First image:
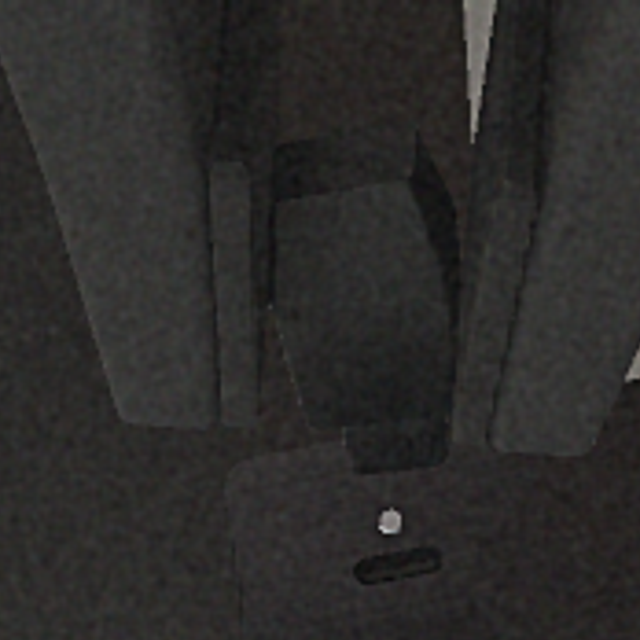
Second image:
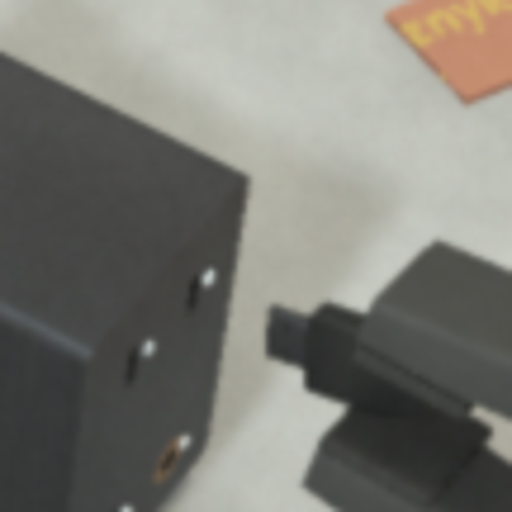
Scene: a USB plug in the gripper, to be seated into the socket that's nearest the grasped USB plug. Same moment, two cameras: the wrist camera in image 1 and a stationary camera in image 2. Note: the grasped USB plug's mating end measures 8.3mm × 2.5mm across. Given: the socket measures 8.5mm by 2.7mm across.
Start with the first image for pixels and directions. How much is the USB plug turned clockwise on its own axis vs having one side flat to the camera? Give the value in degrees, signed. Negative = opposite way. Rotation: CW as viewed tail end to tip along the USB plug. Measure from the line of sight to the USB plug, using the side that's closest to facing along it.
14
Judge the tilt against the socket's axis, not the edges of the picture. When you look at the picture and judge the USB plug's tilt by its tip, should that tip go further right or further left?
The tip should go further left.
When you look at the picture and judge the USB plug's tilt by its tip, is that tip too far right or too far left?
The tip is too far right.
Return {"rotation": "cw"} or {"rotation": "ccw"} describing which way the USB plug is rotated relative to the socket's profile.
{"rotation": "cw"}
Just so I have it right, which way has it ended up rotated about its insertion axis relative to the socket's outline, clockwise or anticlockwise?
Clockwise
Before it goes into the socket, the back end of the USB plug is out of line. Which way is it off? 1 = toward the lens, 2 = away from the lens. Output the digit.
1
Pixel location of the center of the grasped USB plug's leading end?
(399, 458)
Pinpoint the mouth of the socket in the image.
(398, 565)
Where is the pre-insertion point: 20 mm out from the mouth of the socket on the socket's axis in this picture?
(411, 383)
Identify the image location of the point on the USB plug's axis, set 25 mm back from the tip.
(342, 161)
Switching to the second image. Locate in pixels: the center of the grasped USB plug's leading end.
(269, 330)
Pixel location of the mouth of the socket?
(192, 296)
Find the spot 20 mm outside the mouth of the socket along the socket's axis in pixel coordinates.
(316, 359)
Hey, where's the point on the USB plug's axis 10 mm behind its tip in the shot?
(332, 351)
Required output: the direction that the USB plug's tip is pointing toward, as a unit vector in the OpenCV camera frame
[-0.86, -0.29, 0.43]
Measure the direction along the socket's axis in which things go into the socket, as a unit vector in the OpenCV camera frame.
[-0.85, -0.43, 0.30]
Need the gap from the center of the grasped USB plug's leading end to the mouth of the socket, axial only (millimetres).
12.1 mm
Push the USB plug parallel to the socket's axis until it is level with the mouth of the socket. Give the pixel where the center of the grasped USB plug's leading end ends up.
(195, 292)
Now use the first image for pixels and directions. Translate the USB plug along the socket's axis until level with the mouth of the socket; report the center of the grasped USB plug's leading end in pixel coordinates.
(393, 561)
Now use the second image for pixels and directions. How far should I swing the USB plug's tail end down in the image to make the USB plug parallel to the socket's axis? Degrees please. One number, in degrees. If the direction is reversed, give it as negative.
8
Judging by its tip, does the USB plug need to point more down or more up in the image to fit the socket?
up
